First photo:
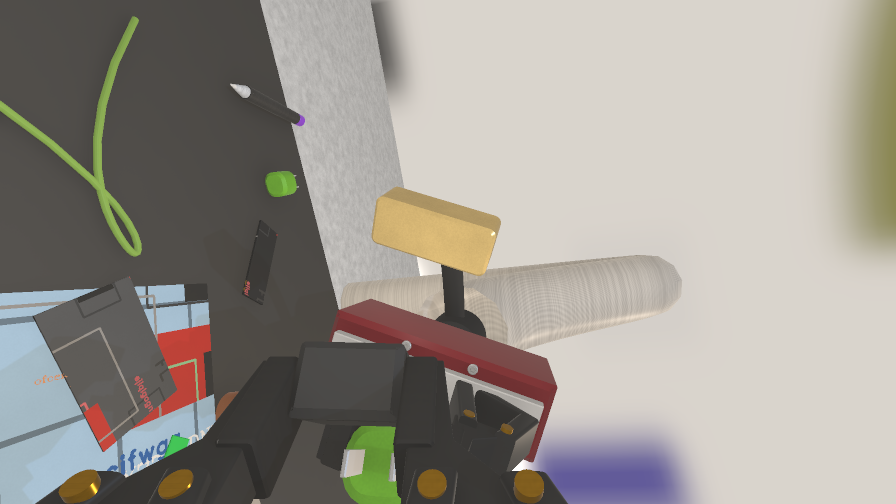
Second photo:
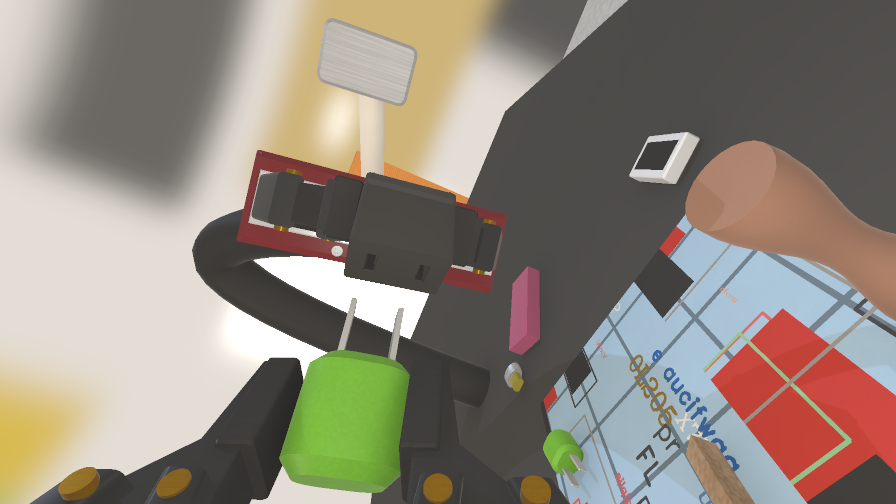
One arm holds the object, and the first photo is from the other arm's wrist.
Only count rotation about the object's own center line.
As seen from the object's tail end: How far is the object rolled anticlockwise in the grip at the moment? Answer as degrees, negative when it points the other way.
-15
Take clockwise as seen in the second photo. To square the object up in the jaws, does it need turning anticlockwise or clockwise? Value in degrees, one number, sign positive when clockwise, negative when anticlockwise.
-15
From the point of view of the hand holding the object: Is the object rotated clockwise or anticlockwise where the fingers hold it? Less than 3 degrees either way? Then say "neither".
clockwise
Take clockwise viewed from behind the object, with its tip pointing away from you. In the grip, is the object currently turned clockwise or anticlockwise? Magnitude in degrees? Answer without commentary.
15 degrees clockwise
